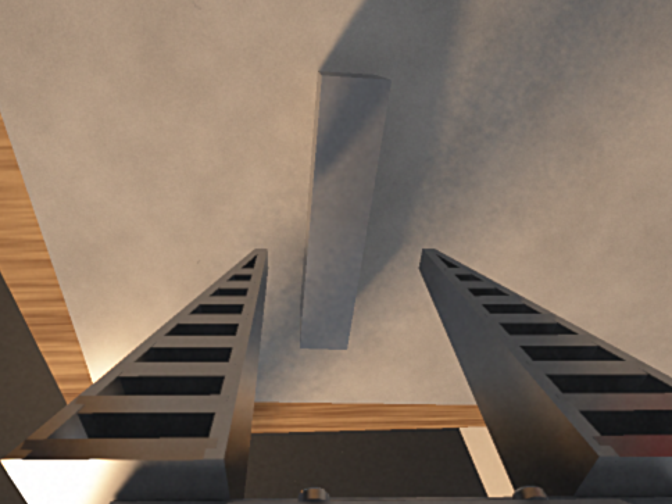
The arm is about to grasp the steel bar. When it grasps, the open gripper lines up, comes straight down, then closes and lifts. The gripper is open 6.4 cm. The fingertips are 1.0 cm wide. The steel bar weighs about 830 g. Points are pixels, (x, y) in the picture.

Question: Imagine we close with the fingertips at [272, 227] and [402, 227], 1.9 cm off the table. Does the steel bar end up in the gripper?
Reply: Yes
